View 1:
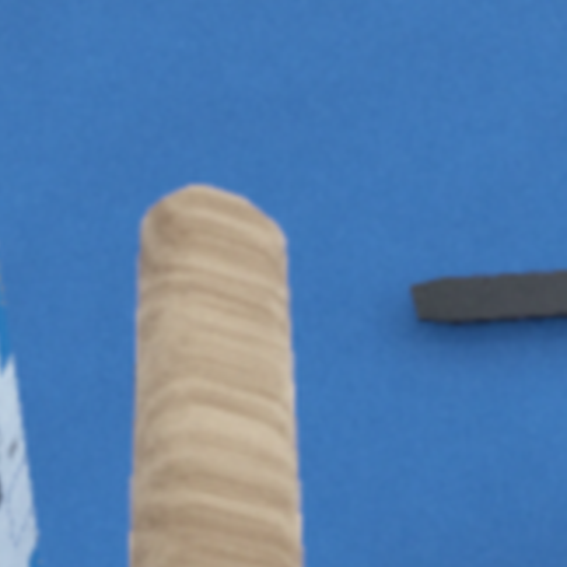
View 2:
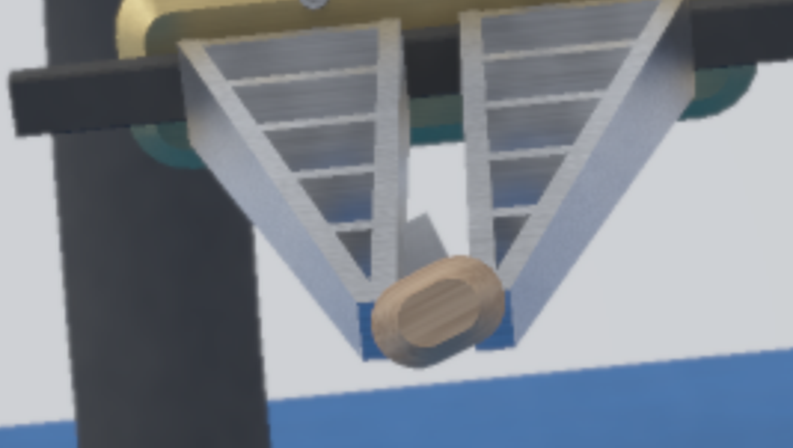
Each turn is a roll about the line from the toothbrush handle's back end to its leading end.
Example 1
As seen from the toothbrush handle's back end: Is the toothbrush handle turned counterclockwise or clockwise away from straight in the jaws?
clockwise
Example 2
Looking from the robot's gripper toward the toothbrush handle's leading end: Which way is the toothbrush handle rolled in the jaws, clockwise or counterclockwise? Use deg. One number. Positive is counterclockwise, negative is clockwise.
-22
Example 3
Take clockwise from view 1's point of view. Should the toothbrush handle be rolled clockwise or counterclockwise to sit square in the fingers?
counterclockwise
